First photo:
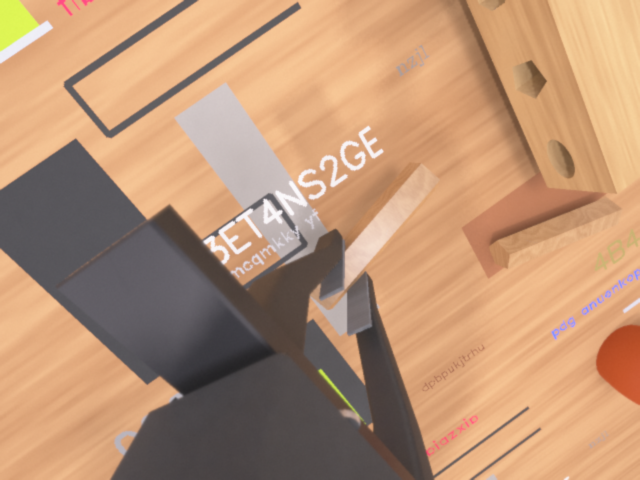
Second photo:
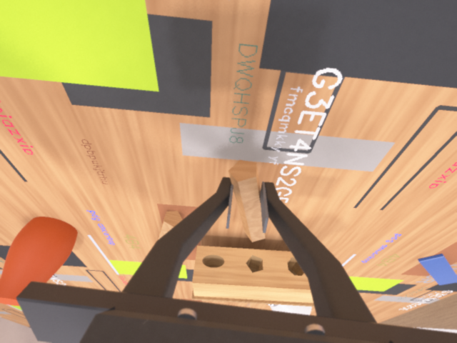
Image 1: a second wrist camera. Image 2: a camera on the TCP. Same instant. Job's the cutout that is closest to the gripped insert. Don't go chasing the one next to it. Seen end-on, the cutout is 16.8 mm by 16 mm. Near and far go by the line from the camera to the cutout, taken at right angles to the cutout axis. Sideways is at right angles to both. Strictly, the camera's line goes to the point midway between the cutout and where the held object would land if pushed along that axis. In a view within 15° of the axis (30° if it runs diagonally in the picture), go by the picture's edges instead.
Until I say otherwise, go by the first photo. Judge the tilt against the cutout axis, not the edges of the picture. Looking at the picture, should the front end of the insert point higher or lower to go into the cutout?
lower
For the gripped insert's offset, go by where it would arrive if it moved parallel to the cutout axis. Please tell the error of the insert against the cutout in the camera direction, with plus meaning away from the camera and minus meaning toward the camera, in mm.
+3.8 mm
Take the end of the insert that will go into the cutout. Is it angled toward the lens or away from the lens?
Toward the lens
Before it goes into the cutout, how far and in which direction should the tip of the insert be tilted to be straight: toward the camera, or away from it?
4° away from the camera
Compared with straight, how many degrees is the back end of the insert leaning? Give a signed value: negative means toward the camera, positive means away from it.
+4°
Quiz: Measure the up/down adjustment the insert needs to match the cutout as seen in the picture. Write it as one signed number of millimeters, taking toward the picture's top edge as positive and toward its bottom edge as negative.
+6.5 mm
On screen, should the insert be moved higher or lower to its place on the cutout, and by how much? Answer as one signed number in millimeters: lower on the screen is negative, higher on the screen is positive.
+6.5 mm
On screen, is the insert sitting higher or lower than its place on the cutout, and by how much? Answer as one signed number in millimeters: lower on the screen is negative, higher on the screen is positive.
-6.5 mm
